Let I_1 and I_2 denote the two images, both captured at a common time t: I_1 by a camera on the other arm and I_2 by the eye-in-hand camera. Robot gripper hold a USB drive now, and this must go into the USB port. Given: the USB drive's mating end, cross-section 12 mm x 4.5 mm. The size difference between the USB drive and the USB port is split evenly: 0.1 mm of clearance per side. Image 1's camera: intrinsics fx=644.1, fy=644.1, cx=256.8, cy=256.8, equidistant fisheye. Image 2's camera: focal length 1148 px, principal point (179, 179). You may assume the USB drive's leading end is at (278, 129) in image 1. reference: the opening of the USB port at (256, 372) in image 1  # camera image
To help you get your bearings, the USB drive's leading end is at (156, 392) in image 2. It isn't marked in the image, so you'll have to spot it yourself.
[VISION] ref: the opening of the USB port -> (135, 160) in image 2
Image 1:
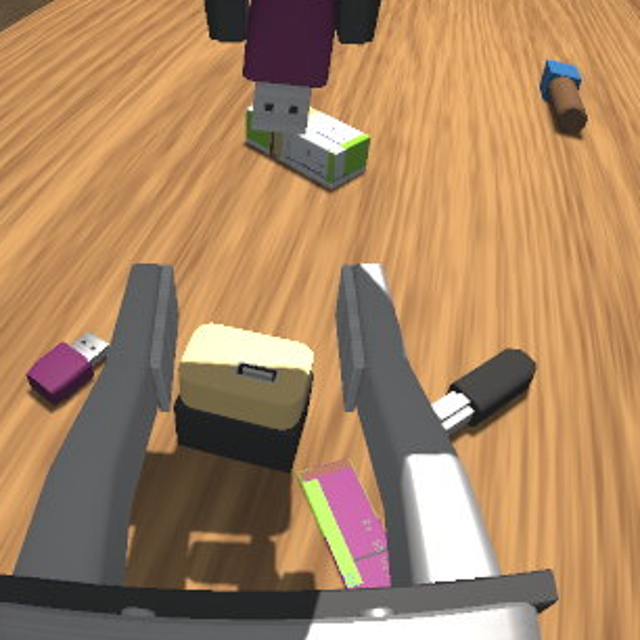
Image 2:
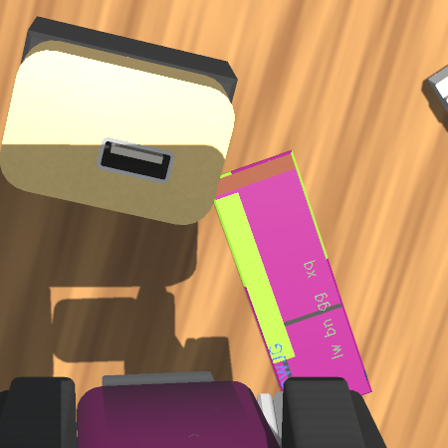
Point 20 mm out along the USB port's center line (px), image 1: (259, 328)
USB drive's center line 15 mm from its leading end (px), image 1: (286, 64)
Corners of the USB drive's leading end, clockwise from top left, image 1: (251, 122), (304, 127), (305, 135), (250, 130)
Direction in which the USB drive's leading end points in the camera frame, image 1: [-0.10, 0.83, 0.56]
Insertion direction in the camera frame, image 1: [-0.04, 0.76, 0.64]
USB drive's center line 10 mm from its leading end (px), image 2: (164, 424)
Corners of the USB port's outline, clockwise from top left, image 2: (105, 140), (171, 155), (165, 180), (100, 165)
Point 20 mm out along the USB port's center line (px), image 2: (136, 188)
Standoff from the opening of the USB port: 88.1 mm
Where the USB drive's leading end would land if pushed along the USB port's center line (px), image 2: (144, 186)
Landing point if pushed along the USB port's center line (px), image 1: (261, 384)
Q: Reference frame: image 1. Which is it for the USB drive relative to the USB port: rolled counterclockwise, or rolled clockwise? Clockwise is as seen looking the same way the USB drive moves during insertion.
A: Counterclockwise
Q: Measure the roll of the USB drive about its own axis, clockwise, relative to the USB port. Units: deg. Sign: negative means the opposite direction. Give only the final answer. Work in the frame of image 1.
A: -14
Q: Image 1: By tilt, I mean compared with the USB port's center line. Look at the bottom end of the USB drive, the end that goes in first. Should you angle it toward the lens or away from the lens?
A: away
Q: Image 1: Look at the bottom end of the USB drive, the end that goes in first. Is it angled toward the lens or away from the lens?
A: toward
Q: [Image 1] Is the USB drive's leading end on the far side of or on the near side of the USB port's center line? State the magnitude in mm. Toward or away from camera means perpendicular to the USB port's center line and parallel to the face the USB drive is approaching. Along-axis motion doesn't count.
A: 4.8 mm to the near side
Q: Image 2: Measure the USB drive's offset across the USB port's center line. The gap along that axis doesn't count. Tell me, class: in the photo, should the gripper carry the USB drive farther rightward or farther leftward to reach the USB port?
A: It should carry it farther leftward.
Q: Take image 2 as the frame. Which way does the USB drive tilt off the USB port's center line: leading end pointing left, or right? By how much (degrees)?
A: 3° left
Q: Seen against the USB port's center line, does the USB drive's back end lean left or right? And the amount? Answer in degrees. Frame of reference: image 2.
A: 3° right
